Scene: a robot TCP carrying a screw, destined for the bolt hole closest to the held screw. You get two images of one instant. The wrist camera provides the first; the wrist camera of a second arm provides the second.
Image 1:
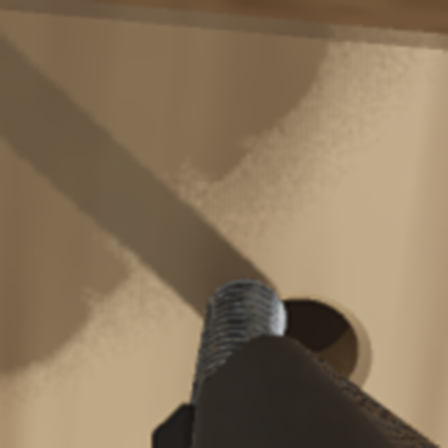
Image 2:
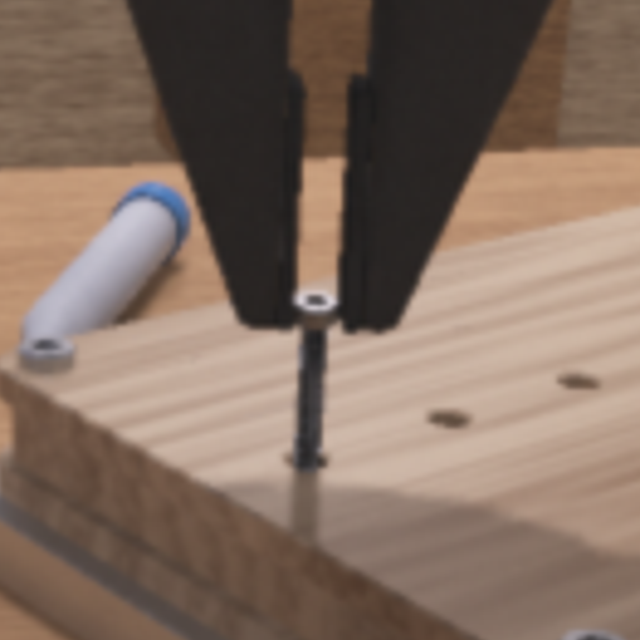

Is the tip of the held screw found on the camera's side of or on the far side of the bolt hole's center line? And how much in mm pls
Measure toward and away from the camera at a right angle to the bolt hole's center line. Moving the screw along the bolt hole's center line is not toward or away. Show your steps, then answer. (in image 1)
Image 1: tip at (245, 312), bolt hole at (298, 358)
Image 2: tip at (306, 467), bolt hole at (306, 458)
Let g be the gap along the axis, d the offset away from image 1's camera, and s the offset to the right in image 1
s ≈ -1.9 mm
In image 1 it looks -1.7 mm out along the axis: 0.53 g + 0.85 d + 0.01 s = -1.7
In image 2 it looks -0.9 mm out along the axis: 0.92 g + 0.3 d + 0.26 s = -0.9
Solving: g = 0.3 mm, d = -2.1 mm
So: camera's side, 2.1 mm
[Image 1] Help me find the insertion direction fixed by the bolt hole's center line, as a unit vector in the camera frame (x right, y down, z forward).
[0.00, -0.66, 0.75]
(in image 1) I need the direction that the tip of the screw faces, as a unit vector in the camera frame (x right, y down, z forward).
[0.07, -0.60, 0.80]
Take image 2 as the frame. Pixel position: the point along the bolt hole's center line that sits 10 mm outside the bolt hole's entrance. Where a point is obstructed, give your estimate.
(311, 368)
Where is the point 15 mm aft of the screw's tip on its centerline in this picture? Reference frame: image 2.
(314, 335)
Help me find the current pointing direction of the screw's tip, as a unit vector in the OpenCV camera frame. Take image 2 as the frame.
[-0.06, 0.82, 0.56]
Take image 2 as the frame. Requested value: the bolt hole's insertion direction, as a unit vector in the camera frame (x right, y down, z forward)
[-0.06, 0.88, 0.47]
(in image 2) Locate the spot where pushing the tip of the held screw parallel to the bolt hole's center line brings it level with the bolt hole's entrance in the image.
(306, 469)
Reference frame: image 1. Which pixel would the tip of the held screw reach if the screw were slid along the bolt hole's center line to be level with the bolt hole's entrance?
(245, 308)
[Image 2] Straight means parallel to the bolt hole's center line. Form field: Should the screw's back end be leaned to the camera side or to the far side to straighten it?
The back end should be leaned 6° to the far side.
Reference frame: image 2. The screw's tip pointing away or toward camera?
away
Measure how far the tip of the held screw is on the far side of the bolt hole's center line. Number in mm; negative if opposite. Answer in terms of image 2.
-2.9
